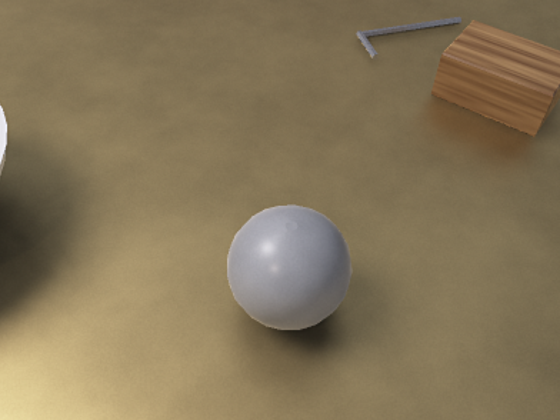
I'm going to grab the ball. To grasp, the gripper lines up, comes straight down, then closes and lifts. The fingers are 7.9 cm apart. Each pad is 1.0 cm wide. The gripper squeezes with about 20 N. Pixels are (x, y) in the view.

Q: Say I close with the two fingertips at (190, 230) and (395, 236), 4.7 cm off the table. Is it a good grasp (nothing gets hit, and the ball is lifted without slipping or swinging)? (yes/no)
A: no
